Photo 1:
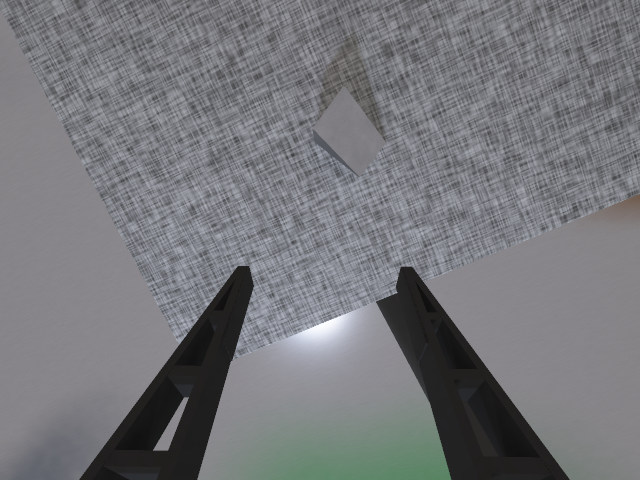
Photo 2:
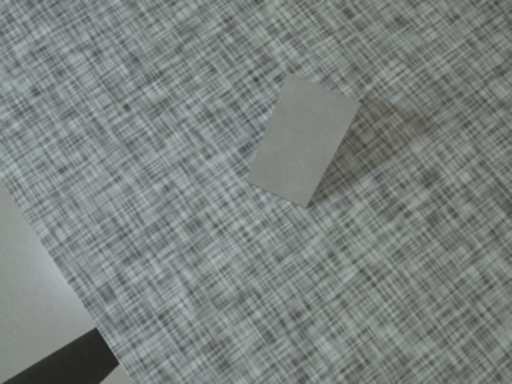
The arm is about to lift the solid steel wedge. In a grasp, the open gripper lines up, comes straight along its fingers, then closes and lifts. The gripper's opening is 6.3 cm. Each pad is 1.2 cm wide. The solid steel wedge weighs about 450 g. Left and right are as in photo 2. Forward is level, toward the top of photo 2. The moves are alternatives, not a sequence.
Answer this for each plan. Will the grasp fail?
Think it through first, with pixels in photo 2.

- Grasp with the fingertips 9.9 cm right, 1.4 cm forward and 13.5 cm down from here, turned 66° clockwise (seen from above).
Open fingertips: (260, 149) and (345, 86)
Their height above the table: 2.5 cm
Way in: clear.
The fingers overlap it by 2.7 cm from their tips.
They meet a corner or a slope.
That's too steep for friction to hold.
Answer: Yes.

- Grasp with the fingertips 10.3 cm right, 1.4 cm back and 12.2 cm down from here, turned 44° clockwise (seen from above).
Open fingertips: (285, 210) and (343, 111)
Their height above the table: 3.7 cm
Way in: a finger hits the solid steel wedge at (331, 90).
Answer: Yes.
